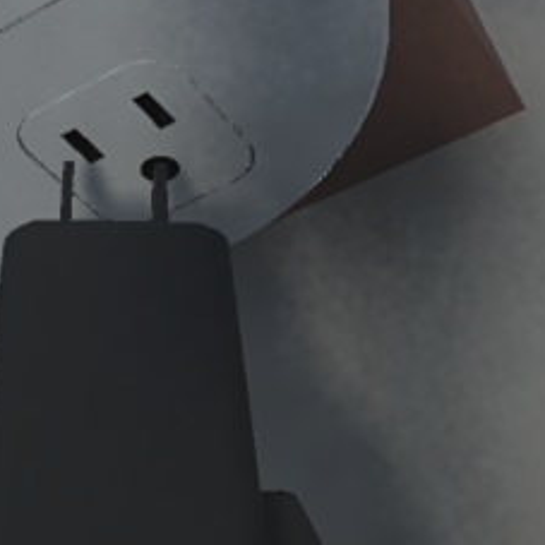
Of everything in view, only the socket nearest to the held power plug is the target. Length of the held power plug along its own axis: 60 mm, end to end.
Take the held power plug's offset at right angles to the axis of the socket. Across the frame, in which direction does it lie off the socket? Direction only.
left
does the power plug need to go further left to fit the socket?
no
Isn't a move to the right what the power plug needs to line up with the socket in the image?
Yes
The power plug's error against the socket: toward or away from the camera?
Away
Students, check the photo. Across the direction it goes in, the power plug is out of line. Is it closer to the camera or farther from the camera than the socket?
Farther
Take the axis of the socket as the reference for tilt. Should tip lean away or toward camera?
toward
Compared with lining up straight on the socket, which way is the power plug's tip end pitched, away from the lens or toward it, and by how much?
Away from the lens, 2.2°
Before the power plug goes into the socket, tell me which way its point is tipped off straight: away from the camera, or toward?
Away
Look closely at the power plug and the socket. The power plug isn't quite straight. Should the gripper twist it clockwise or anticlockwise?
anticlockwise
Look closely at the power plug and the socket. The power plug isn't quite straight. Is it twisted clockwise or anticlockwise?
clockwise
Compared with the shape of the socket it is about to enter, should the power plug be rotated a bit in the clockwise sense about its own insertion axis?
No
